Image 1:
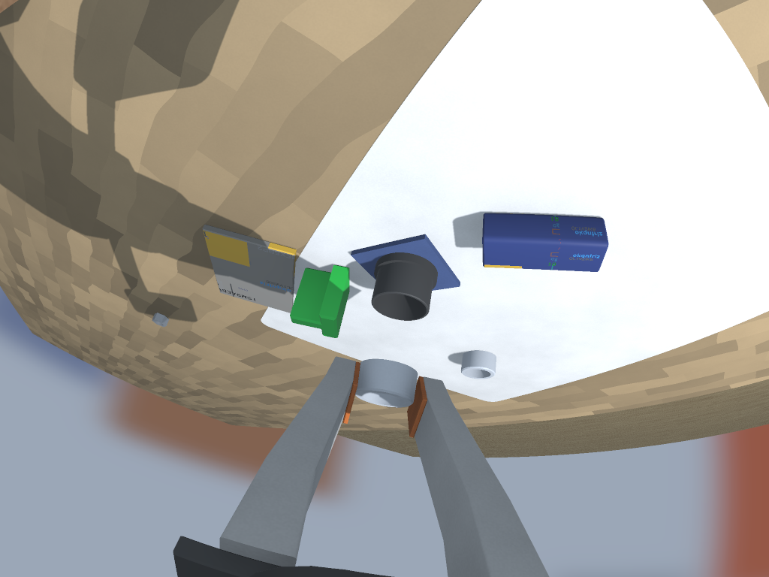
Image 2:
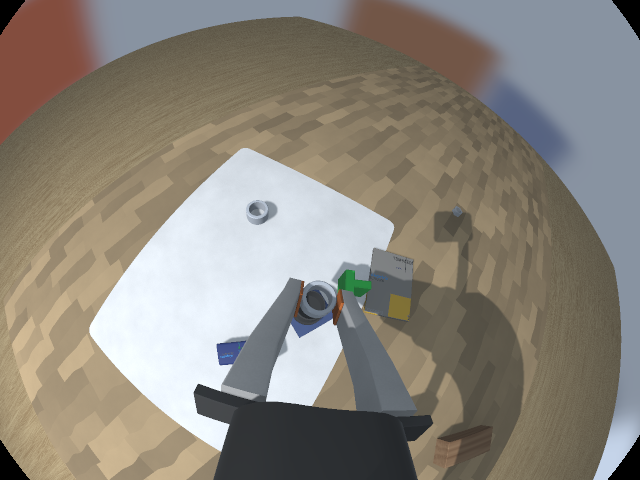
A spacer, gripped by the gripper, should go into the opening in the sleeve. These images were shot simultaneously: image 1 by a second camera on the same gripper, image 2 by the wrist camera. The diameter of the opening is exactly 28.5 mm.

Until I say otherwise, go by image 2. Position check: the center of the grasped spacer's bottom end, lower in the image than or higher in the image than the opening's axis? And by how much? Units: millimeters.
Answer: Lower, 5.1 mm

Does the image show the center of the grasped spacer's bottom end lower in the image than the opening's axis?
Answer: Yes

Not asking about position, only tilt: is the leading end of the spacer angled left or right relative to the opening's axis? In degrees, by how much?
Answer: 0 degrees

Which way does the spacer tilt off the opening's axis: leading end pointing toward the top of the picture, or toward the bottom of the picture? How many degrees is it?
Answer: 0 degrees

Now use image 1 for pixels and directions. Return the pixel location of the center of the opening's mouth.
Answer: (399, 307)

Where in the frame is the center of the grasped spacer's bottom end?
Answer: (388, 370)

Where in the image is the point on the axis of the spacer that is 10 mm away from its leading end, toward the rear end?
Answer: (384, 389)

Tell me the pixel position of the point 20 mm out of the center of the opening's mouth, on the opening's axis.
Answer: (393, 342)

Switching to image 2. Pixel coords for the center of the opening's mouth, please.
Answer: (310, 304)

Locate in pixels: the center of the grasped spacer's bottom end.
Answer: (316, 301)

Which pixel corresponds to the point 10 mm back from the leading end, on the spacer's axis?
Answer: (318, 298)

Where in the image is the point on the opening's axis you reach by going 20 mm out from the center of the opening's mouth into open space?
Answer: (313, 300)

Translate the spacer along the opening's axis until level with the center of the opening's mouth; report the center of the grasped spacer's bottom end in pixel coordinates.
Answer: (309, 309)

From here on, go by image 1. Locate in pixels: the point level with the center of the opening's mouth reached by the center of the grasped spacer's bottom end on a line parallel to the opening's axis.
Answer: (401, 303)
